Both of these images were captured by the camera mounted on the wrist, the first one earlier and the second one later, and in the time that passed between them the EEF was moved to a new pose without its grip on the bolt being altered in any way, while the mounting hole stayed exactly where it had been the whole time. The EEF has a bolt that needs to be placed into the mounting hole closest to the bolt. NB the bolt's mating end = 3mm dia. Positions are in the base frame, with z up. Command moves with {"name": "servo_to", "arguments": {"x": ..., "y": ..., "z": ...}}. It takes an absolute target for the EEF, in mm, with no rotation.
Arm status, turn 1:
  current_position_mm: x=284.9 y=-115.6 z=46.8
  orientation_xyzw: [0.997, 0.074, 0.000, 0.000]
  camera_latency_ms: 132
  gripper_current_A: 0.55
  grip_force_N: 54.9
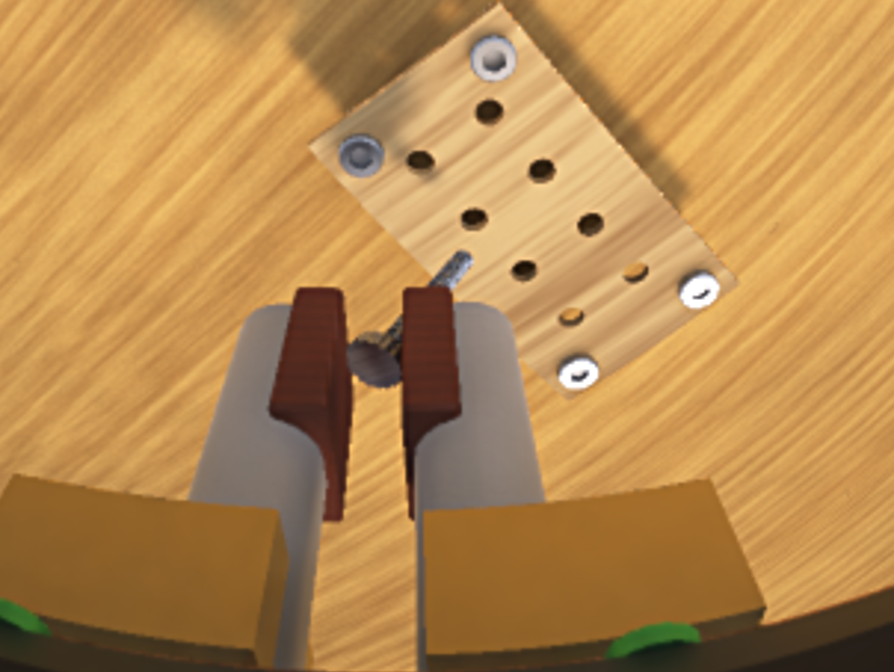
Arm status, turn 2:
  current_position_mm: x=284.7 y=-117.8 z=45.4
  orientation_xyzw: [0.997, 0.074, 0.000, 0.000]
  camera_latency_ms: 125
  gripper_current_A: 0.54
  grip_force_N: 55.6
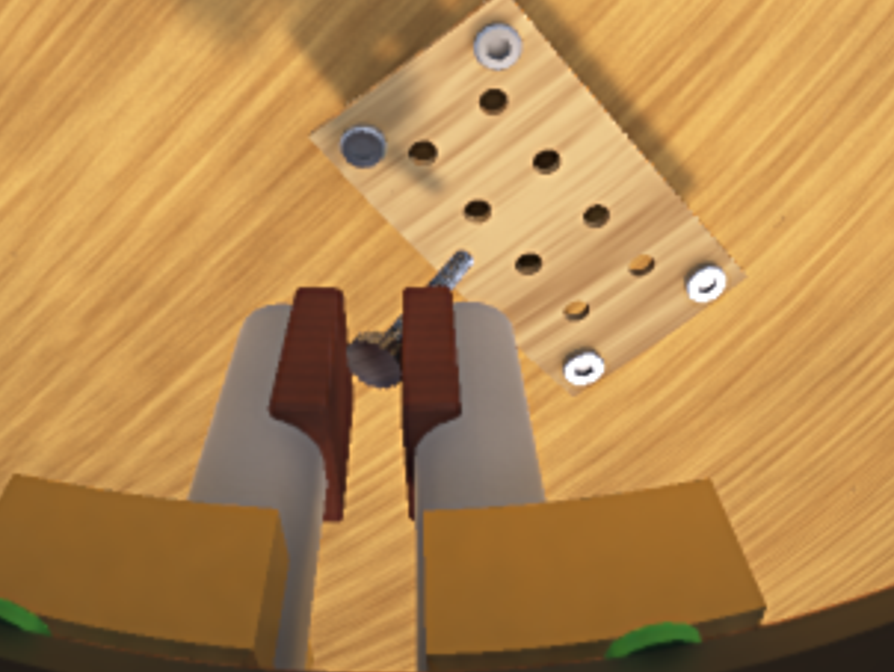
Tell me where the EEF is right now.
x=284.7 y=-117.8 z=45.4
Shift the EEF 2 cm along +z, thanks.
{"name": "servo_to", "arguments": {"x": 284.7, "y": -117.8, "z": 65.4}}
